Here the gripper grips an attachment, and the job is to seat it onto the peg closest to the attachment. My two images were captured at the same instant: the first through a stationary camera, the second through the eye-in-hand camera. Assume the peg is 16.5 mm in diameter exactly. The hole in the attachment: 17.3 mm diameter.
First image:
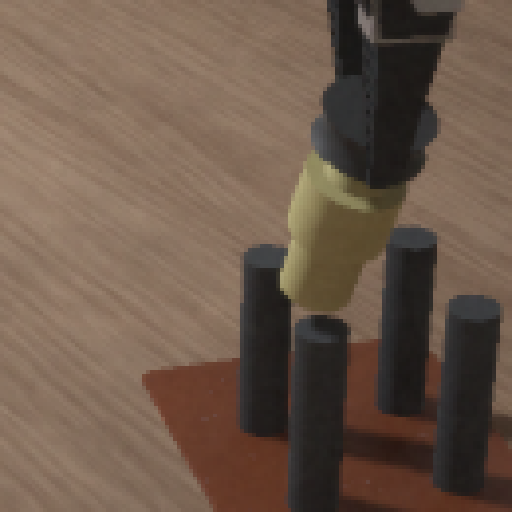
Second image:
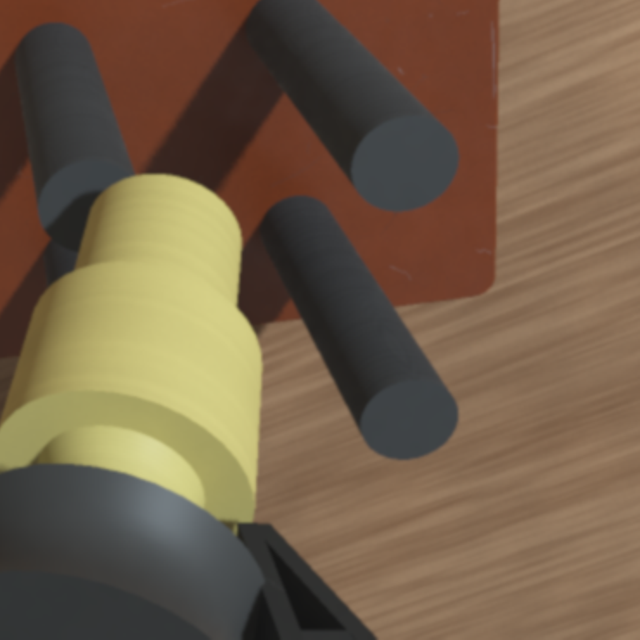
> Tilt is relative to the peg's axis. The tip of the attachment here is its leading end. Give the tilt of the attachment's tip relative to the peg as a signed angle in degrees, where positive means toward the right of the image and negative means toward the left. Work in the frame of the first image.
-13.2°
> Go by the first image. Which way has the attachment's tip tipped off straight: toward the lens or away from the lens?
Away from the lens, by 13.9°.
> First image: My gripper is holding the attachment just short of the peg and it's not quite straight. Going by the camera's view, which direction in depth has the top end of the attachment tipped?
Toward the camera
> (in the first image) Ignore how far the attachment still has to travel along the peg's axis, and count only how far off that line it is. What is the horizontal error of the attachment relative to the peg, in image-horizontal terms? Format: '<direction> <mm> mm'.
left 2.6 mm
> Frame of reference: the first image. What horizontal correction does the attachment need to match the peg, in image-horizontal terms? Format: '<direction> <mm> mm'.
right 2.6 mm
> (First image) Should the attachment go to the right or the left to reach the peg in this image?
The right
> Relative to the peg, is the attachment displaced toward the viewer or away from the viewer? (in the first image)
Away from the viewer
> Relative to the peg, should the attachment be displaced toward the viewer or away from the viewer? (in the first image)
Toward the viewer
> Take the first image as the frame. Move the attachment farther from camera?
No
